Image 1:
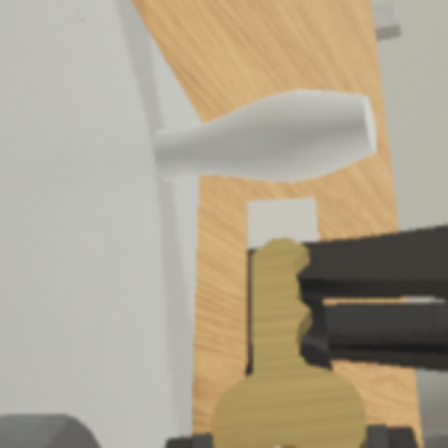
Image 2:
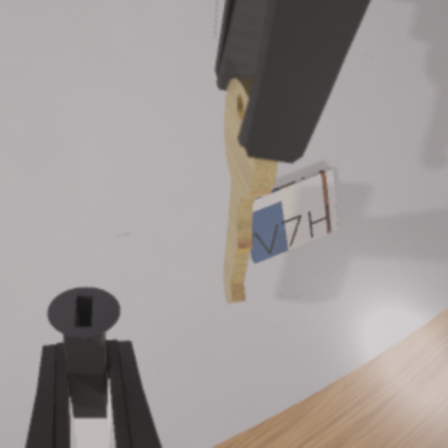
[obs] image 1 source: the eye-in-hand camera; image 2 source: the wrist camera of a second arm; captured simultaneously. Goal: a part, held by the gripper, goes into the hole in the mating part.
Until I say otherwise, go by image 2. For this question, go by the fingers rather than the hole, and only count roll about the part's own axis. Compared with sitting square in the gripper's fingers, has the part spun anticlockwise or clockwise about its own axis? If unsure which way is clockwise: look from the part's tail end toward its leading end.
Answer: anticlockwise
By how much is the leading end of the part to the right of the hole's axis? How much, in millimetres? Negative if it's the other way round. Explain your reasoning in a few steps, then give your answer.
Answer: Leading end at [232, 299], hole at [83, 311]
Gap along the axis ≈ 1.5 mm
Pushed straight in, it lands at [232, 305]
Its miss has a component of 148.9 px to the right
Scale that way ≈ 5.28 px/mm
Offset = 148.9 / 5.28 = 28.2 mm
Final answer: 28.2
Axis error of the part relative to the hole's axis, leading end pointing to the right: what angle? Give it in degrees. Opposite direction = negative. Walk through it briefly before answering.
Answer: Leading end at [232, 299]
30 mm back along its center line: [246, 164]
If it were straight, that would be at [246, 164]
The difference has a component of 0.0 px to the left
At about 6.06 px/mm, that's 0.0 / 6.06 = 0.0 mm
Its tail end leans asin(0.0 / 30) = 0° that way
Final answer: 0
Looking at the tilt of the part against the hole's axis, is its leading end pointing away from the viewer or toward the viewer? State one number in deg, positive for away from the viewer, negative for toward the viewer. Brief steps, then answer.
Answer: If it were straight, the part would be seen about 47° from end-on
It's seen about 47° from end-on
Its tail end leans 47 - 47 = 0°
Final answer: 0
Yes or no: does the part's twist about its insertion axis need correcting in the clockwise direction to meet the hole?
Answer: Yes
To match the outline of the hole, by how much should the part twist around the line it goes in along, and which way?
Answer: Clockwise, 5°.
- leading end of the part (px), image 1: [280, 244]
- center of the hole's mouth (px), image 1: [288, 371]
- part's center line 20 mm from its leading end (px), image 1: [285, 344]
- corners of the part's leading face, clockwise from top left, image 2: [224, 295], [238, 294], [241, 302], [227, 304]
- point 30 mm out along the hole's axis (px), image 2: [72, 178]
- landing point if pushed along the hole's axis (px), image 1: [280, 238]
